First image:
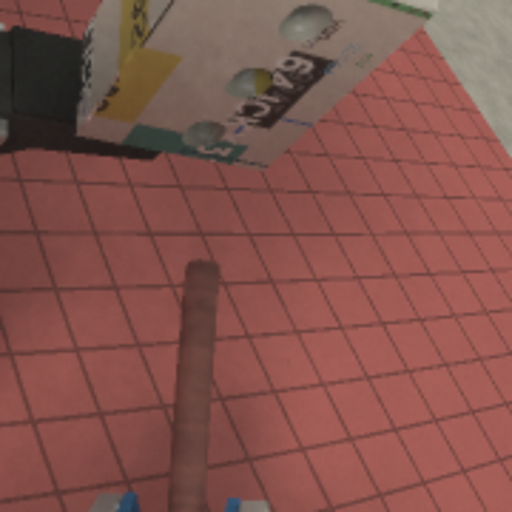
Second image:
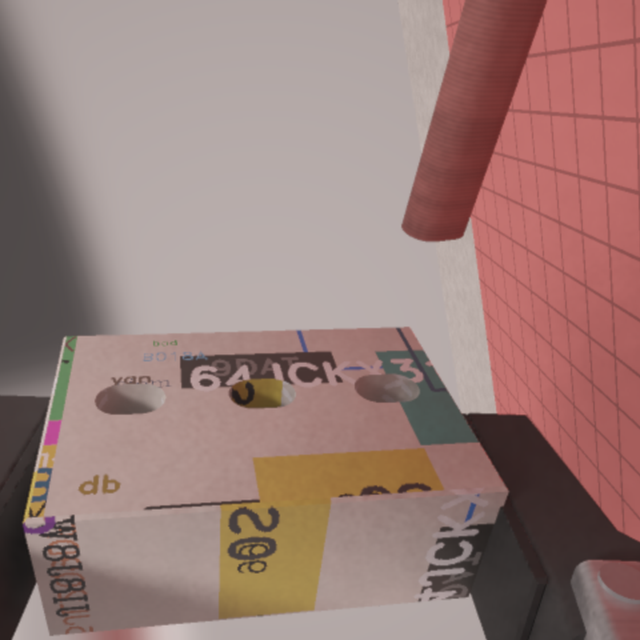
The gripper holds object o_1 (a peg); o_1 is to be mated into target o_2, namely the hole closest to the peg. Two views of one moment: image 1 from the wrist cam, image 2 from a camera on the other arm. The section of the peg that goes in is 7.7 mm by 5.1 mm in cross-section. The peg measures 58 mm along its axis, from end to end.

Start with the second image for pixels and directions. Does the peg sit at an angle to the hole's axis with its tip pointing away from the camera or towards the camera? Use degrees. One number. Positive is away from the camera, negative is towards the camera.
+4

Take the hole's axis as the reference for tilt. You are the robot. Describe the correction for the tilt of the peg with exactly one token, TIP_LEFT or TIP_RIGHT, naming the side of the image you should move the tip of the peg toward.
TIP_RIGHT

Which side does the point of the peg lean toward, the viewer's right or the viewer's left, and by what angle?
The viewer's left, 5°

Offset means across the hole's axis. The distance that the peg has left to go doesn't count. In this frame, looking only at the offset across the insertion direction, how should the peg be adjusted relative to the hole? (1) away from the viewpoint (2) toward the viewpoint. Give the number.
2

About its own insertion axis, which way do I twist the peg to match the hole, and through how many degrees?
Clockwise, through 16 degrees.

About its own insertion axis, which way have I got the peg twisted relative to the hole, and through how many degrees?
Counterclockwise, through 16 degrees.
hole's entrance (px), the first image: (203, 134)
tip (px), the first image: (202, 268)
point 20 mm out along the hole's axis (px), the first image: (206, 248)
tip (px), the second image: (432, 229)
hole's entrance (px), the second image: (386, 387)
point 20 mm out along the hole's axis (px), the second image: (414, 250)
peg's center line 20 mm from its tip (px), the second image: (493, 40)
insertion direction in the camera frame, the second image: [-0.05, 0.82, 0.57]
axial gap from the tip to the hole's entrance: 22.6 mm
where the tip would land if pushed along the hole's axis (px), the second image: (399, 387)
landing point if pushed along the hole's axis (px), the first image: (199, 139)
